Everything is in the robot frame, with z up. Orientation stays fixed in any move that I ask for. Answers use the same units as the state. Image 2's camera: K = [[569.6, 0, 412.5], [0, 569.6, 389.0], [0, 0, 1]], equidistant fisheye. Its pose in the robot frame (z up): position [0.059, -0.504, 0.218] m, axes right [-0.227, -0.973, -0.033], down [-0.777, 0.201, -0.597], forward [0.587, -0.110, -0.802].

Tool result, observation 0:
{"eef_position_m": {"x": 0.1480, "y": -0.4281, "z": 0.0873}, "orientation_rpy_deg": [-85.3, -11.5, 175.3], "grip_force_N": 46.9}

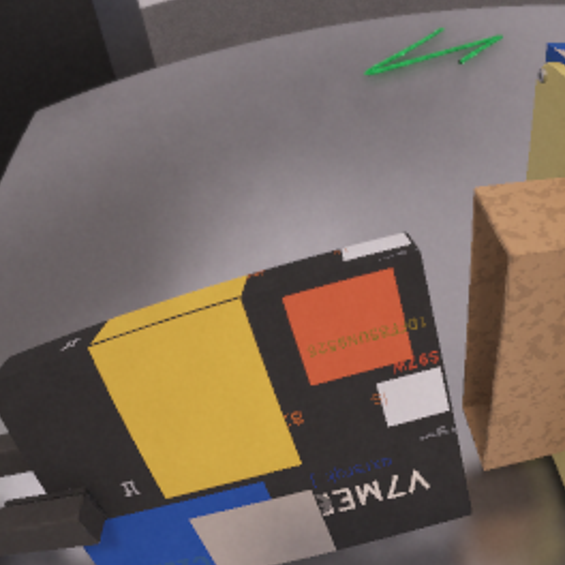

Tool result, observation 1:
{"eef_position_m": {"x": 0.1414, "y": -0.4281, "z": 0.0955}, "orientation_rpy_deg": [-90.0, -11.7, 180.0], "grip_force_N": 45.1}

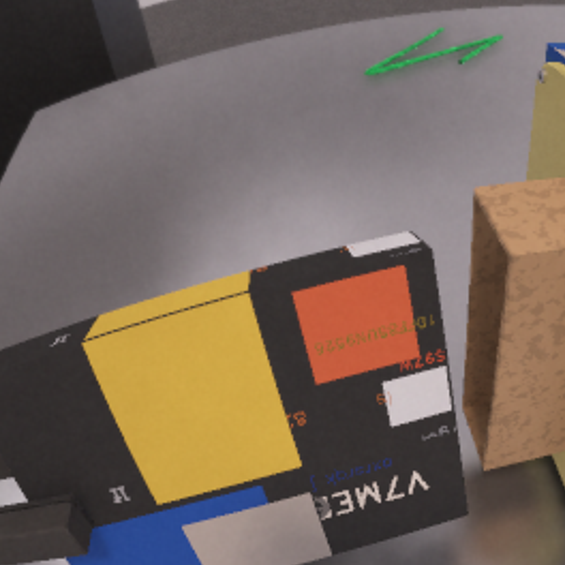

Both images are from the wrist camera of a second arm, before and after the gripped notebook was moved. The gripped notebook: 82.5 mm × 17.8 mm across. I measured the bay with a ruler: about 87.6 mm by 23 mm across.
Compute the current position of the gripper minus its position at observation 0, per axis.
{"x": -0.0066, "y": 0.0000, "z": 0.0082}
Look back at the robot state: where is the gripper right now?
{"x": 0.1414, "y": -0.4281, "z": 0.0955}
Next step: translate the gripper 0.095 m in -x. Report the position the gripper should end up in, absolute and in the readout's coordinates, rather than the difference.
{"x": 0.0464, "y": -0.4281, "z": 0.0955}
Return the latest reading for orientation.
[-90.0, -11.7, 180.0]
